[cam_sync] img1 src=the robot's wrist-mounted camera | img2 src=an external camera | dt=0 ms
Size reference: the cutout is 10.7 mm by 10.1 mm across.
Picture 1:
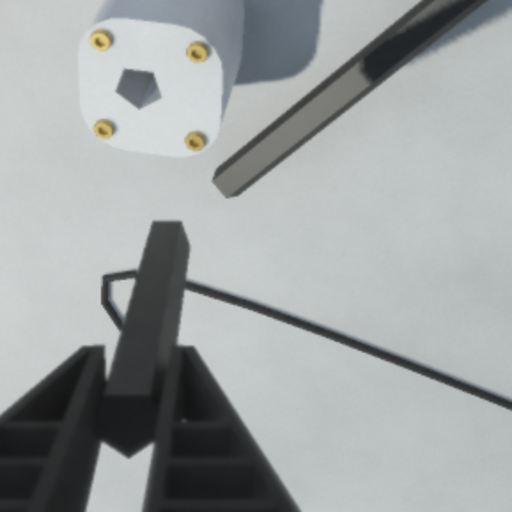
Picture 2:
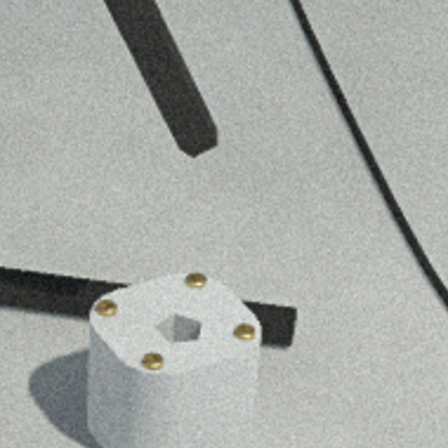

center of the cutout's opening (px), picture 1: (138, 88)
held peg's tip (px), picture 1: (167, 239)
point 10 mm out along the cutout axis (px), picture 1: (127, 112)
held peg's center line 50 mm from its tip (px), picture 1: (148, 326)
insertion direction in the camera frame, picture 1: [0.16, -0.62, 0.77]
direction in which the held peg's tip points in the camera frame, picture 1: [0.00, -0.27, 0.96]
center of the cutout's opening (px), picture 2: (179, 329)
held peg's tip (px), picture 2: (200, 142)
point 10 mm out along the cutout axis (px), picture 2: (181, 292)
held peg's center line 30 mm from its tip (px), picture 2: (146, 35)
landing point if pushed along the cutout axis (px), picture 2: (191, 280)
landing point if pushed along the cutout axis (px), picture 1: (201, 138)

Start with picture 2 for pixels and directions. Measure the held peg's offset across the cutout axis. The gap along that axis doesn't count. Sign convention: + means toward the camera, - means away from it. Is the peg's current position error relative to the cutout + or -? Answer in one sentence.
The error is -.

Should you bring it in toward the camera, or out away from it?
In toward the camera

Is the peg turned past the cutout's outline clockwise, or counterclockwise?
counterclockwise

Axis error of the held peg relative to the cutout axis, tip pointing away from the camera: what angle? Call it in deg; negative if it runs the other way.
+6.4

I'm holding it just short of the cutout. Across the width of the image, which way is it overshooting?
To the right.

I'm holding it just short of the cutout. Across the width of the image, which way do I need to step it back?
To the left.

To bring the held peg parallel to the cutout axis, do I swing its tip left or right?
left

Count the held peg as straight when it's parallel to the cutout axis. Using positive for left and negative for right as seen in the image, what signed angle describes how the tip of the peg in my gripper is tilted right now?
-24.2°
